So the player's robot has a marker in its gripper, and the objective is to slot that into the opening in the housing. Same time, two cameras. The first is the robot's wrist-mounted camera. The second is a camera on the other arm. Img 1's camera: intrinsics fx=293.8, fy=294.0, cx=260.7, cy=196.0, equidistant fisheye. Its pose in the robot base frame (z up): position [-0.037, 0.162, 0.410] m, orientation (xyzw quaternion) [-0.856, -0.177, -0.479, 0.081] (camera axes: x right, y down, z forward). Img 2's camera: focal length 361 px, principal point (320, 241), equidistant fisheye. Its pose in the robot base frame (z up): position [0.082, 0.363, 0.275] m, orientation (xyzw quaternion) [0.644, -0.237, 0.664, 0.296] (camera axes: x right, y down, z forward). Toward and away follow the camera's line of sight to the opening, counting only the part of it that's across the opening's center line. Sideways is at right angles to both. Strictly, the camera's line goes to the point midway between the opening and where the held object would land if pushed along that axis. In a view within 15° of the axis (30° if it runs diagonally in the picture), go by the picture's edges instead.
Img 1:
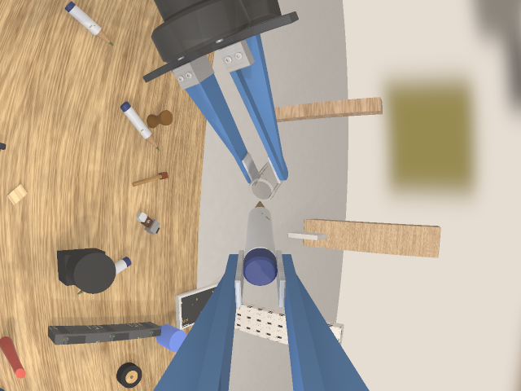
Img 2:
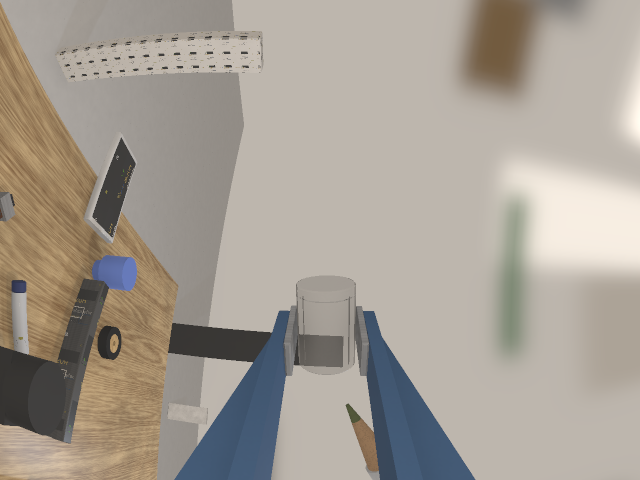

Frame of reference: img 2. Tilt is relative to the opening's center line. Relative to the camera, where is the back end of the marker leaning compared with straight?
Toward the camera
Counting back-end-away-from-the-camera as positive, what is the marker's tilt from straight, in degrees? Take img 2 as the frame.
-11 degrees
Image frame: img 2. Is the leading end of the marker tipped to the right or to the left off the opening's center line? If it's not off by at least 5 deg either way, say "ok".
Left
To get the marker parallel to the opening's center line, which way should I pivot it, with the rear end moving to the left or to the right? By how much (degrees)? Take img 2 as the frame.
Left, 27 deg
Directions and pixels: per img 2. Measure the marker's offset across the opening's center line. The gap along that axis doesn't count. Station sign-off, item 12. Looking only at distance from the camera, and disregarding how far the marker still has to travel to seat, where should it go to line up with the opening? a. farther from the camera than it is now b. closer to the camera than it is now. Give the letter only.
a
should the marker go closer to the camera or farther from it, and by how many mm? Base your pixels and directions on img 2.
farther from the camera, 1.2 mm
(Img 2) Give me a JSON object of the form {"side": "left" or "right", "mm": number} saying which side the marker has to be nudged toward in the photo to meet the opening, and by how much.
{"side": "left", "mm": 7.9}
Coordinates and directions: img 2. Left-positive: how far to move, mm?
7.9 mm
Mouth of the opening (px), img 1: (261, 190)
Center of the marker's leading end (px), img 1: (259, 202)
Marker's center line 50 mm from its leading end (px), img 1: (260, 228)
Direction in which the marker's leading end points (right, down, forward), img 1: [-0.01, -0.28, 0.96]
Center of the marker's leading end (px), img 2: (347, 404)
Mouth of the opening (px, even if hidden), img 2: (327, 361)
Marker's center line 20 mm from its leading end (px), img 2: (368, 441)
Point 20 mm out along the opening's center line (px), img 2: (327, 403)
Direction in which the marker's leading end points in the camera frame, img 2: [-0.47, -0.88, 0.05]
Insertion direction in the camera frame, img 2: [-0.02, -0.99, -0.17]
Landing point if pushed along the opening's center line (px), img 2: (347, 362)
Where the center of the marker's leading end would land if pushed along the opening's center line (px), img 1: (269, 188)
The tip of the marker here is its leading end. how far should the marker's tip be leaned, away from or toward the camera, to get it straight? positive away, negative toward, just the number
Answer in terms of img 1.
-28°
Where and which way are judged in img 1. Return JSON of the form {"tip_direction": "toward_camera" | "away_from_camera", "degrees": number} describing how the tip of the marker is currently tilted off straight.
{"tip_direction": "away_from_camera", "degrees": 28}
